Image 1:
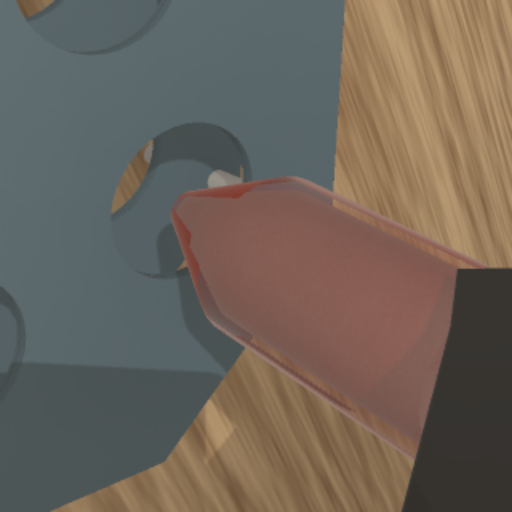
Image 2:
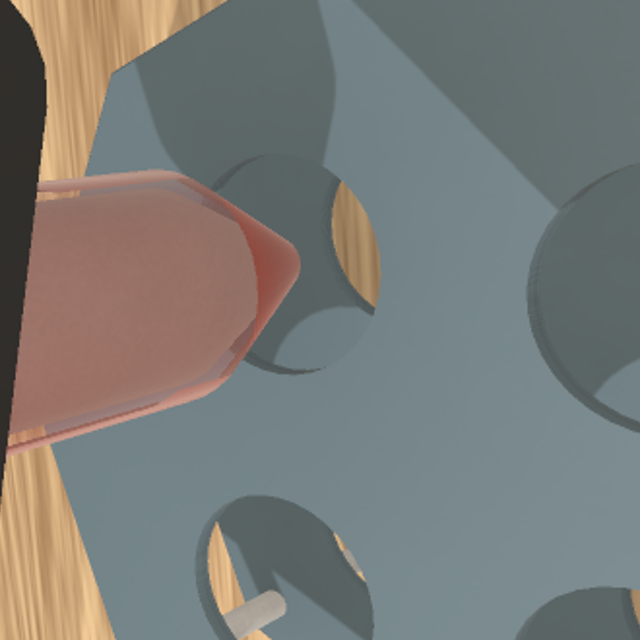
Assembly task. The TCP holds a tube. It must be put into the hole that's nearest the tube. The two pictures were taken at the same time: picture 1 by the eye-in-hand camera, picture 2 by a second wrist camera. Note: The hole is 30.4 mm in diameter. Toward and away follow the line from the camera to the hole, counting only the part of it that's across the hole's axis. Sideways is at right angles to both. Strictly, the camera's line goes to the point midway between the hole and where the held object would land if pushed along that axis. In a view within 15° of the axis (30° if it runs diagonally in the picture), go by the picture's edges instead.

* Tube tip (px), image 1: [187, 209]
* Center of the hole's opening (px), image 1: [185, 200]
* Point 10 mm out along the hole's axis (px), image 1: [216, 214]
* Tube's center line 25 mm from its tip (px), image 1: [267, 254]
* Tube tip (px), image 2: [276, 264]
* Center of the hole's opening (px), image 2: [278, 266]
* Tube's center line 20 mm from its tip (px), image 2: [185, 282]
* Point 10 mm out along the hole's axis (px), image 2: [233, 278]
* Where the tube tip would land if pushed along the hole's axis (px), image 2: [285, 261]
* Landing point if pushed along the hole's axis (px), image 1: [182, 206]
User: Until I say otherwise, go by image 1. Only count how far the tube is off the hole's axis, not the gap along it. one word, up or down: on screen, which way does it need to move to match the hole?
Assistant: up
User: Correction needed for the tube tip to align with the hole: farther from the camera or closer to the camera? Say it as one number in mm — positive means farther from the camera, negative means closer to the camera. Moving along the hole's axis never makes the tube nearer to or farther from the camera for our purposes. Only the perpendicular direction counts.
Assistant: +0.1
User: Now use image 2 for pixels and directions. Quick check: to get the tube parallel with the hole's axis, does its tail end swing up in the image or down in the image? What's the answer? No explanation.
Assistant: Down
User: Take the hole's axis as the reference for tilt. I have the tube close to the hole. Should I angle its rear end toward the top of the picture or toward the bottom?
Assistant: Bottom
